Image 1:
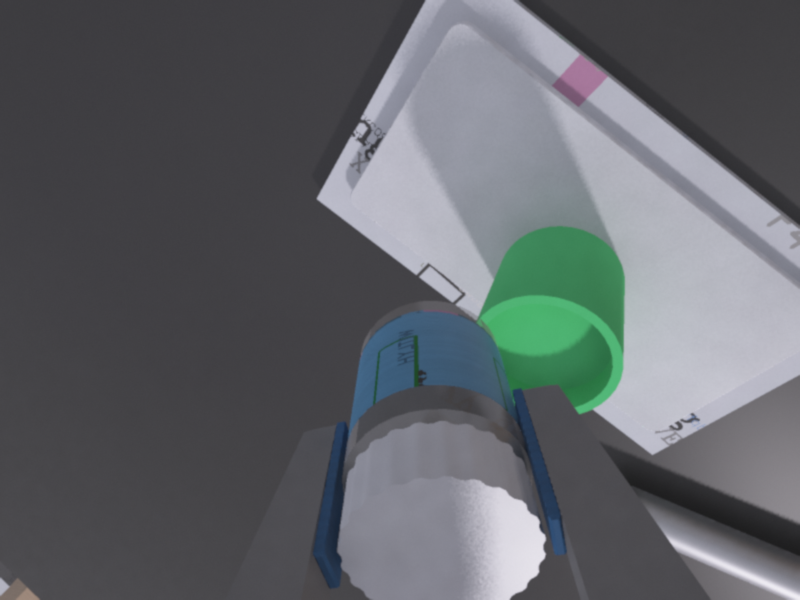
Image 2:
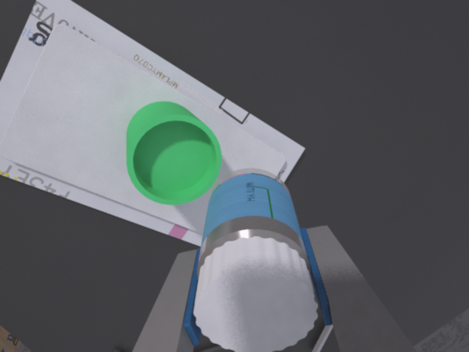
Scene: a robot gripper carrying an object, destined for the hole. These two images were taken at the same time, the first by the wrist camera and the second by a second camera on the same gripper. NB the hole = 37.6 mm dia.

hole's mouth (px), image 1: [542, 360]
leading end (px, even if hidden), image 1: [429, 358]
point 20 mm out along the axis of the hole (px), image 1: [531, 406]
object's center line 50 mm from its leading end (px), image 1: [439, 524]
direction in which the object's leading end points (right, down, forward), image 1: [0.02, -0.45, 0.89]
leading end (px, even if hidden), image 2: [249, 202]
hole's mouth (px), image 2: [176, 162]
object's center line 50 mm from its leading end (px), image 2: [254, 298]
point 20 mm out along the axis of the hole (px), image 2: [183, 177]
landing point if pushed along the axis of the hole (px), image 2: [231, 181]
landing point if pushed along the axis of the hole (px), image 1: [455, 305]
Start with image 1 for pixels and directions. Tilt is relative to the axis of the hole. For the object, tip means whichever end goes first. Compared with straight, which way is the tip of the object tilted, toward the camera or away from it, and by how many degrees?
Away from the camera, 10°
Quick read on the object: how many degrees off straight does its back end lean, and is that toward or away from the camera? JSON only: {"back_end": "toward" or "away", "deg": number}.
{"back_end": "toward", "deg": 10}
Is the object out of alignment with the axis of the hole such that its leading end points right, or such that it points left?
left
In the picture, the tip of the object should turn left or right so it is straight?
right
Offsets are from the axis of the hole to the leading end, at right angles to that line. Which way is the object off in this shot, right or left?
It's off to the left.
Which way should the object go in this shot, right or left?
It should go right.
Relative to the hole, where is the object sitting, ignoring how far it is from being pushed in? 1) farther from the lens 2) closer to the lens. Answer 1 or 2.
2
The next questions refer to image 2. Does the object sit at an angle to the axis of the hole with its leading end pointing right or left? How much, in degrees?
right, 19°
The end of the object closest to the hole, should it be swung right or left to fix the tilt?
It should be swung left.
